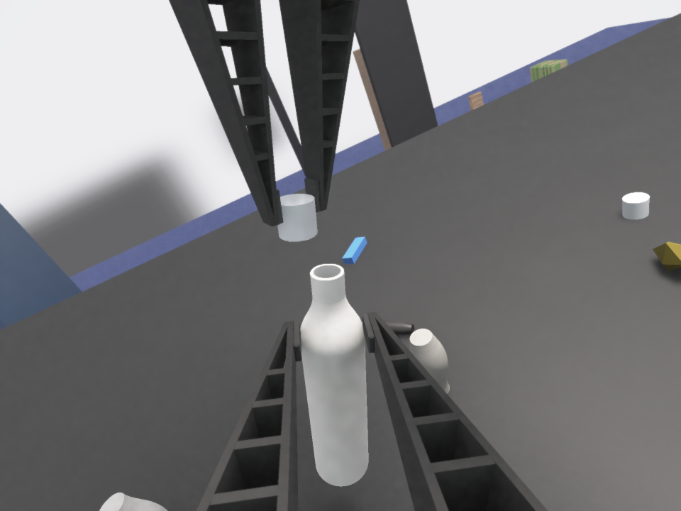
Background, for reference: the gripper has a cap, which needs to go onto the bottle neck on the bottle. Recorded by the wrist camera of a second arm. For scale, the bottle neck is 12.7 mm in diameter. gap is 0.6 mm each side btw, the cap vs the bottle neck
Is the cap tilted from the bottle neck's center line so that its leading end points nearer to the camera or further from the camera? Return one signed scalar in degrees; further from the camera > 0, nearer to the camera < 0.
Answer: 0
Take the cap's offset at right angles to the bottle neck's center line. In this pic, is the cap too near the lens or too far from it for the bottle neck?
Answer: Too far
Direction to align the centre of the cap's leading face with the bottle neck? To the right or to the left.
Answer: right
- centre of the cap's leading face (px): (298,234)
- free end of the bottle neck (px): (327,271)
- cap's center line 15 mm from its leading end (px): (294,203)
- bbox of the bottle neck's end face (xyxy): [310, 263, 344, 279]
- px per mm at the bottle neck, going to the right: 2.7
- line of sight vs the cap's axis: 68°
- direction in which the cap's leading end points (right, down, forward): [0.05, 0.90, 0.43]
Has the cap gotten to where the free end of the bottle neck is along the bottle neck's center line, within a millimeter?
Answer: yes
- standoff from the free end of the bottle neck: 0.000 m
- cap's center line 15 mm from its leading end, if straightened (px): (294,203)
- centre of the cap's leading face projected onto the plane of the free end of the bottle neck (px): (298,234)
